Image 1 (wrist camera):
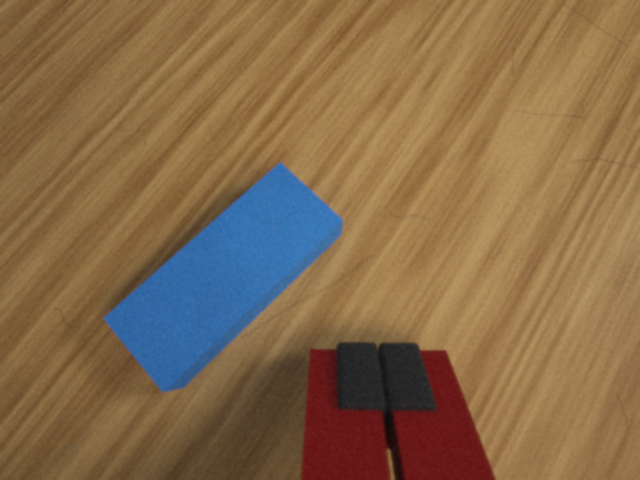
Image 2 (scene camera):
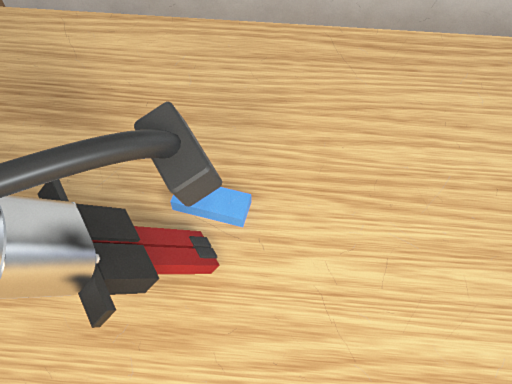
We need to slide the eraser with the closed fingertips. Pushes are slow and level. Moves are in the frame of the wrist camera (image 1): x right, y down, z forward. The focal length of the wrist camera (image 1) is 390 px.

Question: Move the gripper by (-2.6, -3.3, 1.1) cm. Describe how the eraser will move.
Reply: It slides, and turns counterclockwise by about 45° (seen from above).
